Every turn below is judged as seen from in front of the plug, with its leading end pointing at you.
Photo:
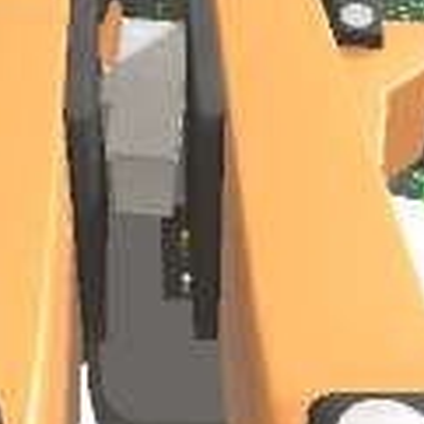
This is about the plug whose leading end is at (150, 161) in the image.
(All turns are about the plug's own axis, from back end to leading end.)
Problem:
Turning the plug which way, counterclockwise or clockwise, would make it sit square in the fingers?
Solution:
Clockwise
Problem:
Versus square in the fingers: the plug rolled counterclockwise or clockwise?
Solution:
Counterclockwise
